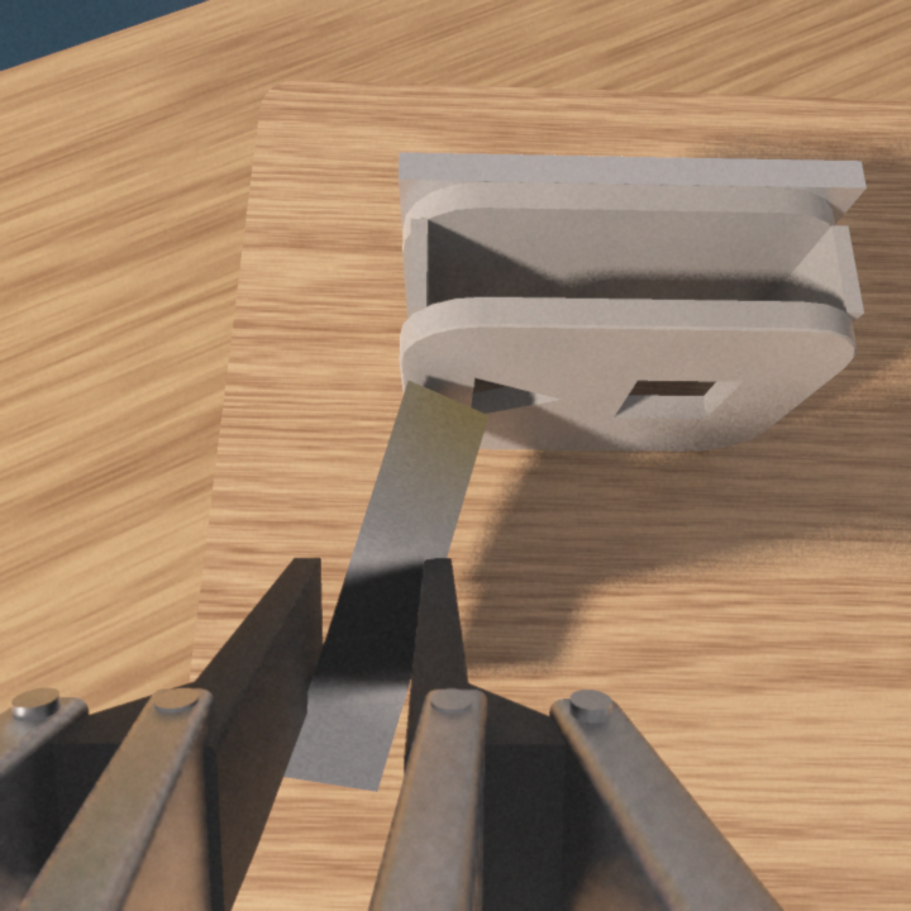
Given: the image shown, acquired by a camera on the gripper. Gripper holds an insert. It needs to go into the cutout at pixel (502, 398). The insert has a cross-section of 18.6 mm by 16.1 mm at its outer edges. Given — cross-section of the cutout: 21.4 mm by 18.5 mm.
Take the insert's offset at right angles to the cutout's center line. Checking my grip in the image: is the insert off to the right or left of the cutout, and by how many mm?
Left, 13 mm

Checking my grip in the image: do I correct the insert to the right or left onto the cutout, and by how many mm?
Right, 13 mm

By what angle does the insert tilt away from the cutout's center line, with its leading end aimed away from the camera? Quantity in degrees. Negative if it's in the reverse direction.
-6

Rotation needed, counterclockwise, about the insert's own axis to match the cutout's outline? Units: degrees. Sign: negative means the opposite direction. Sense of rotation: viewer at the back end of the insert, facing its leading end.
-1

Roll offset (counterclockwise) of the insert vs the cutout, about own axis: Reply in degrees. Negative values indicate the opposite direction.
1

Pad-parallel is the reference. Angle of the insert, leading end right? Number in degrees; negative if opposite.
16

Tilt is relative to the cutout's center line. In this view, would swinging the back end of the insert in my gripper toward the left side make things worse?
Yes

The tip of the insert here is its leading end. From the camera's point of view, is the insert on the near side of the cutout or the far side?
The near side.

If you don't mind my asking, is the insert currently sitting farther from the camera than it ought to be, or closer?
closer

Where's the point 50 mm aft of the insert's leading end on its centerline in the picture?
[359, 650]

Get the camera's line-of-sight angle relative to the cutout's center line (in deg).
68°

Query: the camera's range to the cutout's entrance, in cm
15.4 cm

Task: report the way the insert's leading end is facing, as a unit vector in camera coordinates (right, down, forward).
[0.28, -0.94, 0.19]

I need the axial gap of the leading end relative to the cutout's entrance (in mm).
3 mm

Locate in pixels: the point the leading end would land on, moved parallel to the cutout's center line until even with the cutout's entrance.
[437, 388]
